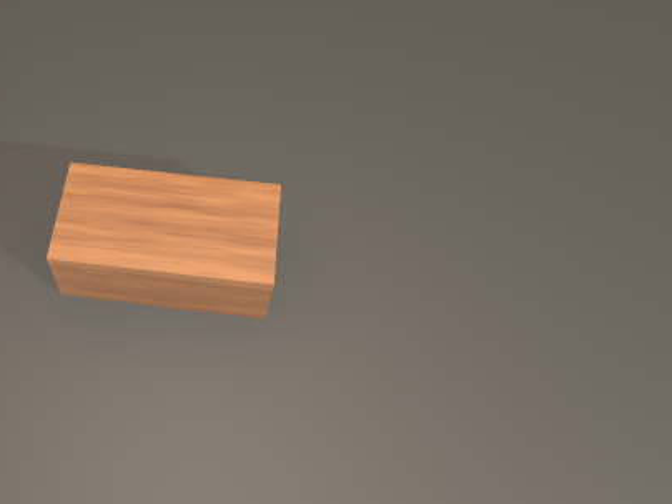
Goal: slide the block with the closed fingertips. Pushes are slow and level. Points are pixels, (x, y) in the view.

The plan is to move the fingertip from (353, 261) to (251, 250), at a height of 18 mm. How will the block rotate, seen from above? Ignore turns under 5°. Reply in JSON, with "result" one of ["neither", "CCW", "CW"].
{"result": "neither"}
